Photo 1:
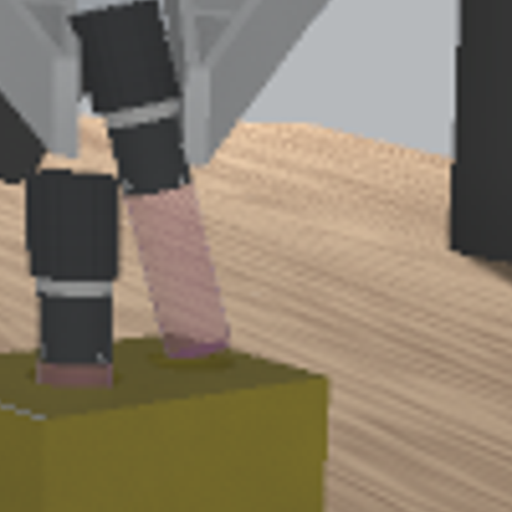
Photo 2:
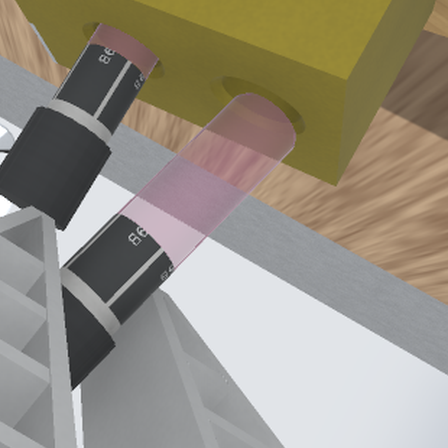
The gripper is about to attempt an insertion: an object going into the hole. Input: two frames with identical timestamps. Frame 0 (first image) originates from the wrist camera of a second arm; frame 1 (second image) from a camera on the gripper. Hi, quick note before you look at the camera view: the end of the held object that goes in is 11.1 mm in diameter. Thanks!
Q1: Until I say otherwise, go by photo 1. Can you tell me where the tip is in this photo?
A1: (199, 350)
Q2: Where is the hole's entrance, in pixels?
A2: (190, 361)
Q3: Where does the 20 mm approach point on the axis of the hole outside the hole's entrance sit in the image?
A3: (192, 235)
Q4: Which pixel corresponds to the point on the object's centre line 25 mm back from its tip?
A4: (160, 195)
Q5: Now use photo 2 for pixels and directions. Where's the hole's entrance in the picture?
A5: (256, 106)
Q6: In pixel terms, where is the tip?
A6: (267, 119)
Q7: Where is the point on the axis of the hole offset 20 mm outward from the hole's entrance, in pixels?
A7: (189, 221)
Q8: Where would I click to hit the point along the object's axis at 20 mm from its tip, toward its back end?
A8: (173, 213)
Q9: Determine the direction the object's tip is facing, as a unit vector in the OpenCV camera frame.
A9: [0.71, -0.67, 0.21]
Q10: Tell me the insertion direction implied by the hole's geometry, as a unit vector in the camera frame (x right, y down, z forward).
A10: [0.52, -0.84, 0.15]
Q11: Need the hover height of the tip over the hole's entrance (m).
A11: 0.0015
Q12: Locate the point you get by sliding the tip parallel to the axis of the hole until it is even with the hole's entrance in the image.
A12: (271, 111)
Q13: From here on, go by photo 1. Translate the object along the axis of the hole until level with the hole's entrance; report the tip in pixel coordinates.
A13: (199, 359)
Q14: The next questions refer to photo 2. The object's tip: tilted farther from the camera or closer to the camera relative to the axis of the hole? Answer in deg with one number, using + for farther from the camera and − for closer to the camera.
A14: +7
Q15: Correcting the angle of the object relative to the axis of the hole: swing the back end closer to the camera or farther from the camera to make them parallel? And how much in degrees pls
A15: 7 degrees farther
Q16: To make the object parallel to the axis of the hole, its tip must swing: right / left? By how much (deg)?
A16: 14 degrees left
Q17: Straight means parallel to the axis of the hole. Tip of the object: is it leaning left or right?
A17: Right.
